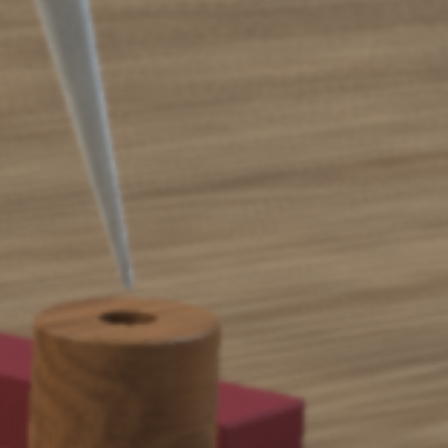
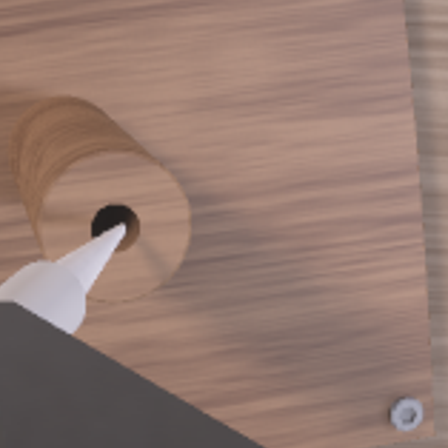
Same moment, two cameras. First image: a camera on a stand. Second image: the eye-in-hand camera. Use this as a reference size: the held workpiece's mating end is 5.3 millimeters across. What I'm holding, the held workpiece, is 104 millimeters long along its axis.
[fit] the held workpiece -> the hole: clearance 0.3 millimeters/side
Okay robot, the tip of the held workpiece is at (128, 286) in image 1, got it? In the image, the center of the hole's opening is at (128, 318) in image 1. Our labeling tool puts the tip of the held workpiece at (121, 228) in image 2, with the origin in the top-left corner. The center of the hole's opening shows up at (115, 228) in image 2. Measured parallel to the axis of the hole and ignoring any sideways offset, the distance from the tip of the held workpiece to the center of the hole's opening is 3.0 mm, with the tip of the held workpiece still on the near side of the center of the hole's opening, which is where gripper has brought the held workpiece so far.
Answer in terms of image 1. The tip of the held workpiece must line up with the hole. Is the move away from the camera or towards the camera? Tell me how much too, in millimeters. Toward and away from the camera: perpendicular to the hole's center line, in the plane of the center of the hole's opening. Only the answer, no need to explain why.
towards, 0.6 mm
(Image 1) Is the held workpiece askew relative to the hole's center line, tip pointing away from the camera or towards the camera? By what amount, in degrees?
away, 12°
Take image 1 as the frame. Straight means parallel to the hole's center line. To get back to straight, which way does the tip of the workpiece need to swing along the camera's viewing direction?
Toward the camera
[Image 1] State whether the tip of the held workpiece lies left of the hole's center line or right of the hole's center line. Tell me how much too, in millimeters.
left, 0.1 mm
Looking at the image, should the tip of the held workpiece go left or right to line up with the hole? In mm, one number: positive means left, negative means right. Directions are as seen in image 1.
-0.1
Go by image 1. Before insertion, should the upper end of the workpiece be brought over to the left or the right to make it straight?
right
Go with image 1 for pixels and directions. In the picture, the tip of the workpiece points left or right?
right
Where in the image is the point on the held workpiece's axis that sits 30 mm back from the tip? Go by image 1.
(63, 9)
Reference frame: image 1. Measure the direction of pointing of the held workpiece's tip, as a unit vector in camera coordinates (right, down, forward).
[0.16, 0.94, 0.30]
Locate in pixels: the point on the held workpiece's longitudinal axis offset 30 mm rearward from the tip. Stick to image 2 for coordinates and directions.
(61, 287)
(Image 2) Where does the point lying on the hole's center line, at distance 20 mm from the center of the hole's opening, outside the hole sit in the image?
(140, 264)
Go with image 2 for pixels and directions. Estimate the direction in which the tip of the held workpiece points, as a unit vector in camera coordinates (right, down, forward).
[0.31, -0.15, 0.94]
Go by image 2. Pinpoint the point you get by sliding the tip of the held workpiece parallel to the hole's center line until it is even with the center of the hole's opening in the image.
(118, 223)
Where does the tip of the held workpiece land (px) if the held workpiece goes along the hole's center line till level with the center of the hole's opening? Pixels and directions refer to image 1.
(127, 316)
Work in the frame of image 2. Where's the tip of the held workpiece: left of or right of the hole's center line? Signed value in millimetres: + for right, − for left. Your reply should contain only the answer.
0.3
